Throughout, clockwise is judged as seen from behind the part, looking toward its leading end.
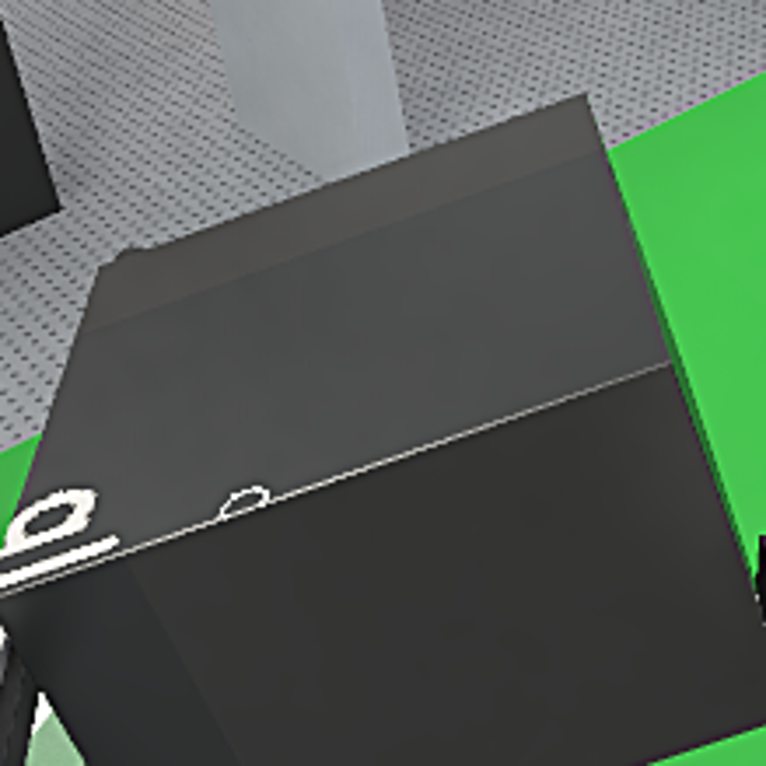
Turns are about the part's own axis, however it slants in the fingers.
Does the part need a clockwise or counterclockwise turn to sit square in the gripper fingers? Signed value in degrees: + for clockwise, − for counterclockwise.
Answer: +19
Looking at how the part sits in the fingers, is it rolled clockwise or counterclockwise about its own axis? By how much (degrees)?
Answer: counterclockwise, 19°
